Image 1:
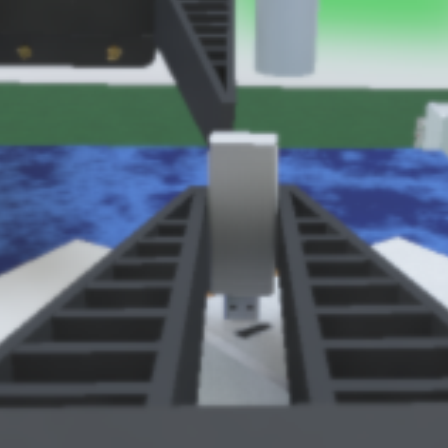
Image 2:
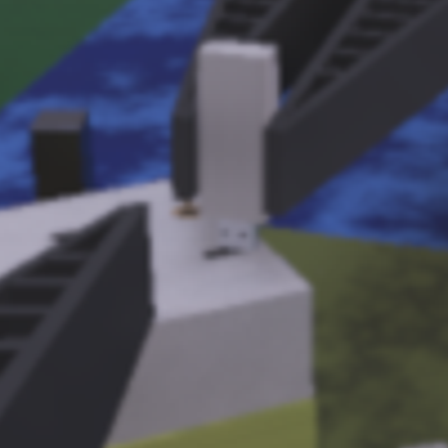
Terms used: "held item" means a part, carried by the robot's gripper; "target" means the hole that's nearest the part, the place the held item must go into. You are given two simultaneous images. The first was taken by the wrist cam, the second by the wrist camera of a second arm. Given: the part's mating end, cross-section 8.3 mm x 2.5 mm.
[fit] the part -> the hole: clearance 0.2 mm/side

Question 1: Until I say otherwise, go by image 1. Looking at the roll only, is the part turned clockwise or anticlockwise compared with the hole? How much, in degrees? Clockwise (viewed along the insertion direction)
Unclear from this view: probably between 49° clockwise and 14° clockwise. I'd look again from closer, or from another side.
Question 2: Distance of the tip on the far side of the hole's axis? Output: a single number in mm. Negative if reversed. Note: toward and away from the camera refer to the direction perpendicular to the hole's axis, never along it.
1
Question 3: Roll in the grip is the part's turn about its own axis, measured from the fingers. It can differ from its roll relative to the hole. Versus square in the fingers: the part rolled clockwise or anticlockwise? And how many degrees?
Hard to tell from this view: somewhere between 25° clockwise and 10° anticlockwise. I'd look again from closer, or from another side.
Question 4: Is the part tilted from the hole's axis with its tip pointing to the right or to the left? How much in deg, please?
Right, 2°
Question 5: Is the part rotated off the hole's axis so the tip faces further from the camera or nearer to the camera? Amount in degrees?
Further, 1°
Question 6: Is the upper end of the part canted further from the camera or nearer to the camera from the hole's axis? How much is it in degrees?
Nearer, 1°
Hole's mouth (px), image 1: (254, 330)
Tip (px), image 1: (241, 318)
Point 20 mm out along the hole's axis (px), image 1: (258, 243)
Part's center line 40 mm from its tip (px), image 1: (243, 139)
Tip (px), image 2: (236, 247)
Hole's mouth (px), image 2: (226, 251)
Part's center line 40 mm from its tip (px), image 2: (237, 50)
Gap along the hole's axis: 2 mm
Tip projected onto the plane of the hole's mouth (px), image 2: (237, 256)
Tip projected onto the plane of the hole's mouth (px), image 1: (241, 326)
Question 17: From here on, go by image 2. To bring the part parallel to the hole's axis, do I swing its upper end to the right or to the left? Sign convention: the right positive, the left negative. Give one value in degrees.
-2
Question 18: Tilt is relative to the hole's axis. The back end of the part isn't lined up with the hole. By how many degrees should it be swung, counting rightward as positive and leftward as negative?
-2°
